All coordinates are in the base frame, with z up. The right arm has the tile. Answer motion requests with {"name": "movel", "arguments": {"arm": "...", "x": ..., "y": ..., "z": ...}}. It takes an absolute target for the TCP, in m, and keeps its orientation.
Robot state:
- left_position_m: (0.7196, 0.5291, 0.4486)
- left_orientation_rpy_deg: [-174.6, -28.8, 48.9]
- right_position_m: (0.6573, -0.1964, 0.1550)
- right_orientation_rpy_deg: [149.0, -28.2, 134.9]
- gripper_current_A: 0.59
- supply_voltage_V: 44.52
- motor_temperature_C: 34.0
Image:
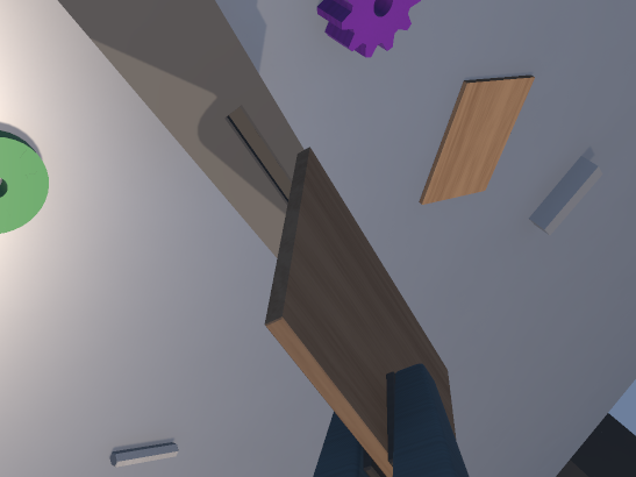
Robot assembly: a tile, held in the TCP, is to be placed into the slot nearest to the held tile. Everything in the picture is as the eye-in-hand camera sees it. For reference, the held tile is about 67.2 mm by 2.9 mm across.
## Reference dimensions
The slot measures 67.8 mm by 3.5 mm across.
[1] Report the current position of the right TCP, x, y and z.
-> (0.6573, -0.1964, 0.1550)
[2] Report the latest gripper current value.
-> 0.59 A
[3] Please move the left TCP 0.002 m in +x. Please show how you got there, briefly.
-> Now at (0.7196, 0.5291, 0.4486)
Move by (0.0020, 0.0000, 0.0000)
x: 0.7196 + 0.0020 = 0.7216
y: 0.5291 + 0.0000 = 0.5291
z: 0.4486 + 0.0000 = 0.4486
=> {"name": "movel", "arguments": {"arm": "left", "x": 0.7216, "y": 0.5291, "z": 0.4486}}
